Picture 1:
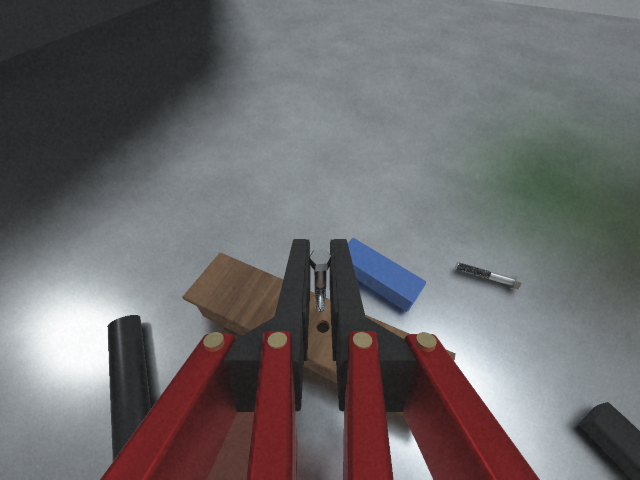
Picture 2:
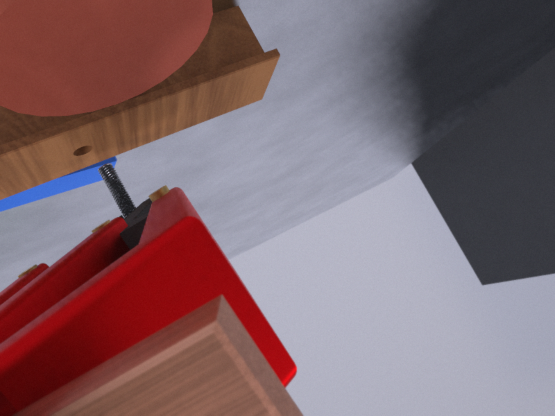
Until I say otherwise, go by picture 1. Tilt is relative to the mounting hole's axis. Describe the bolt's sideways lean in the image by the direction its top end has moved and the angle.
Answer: Left, 2°
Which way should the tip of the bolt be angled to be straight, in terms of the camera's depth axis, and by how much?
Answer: Away from the camera, 4°
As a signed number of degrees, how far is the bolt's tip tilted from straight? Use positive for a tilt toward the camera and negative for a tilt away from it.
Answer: +4°
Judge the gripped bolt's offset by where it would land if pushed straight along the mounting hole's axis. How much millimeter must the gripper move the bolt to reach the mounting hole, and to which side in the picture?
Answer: 2 mm to the right
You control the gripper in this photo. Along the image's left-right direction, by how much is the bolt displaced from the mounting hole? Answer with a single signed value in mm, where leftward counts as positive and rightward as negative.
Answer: +2 mm
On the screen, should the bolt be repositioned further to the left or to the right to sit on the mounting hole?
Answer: It should be repositioned further to the right.
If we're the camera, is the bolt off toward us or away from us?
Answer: away from us
